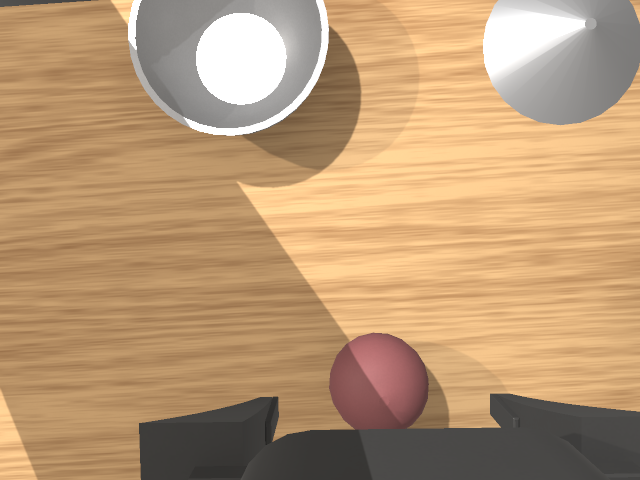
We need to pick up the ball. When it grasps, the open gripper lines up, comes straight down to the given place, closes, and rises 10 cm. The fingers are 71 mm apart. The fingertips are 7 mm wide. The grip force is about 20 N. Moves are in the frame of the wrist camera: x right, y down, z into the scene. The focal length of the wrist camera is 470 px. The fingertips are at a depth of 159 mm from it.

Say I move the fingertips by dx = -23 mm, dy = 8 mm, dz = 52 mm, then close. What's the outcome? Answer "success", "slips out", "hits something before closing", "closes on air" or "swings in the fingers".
hits something before closing
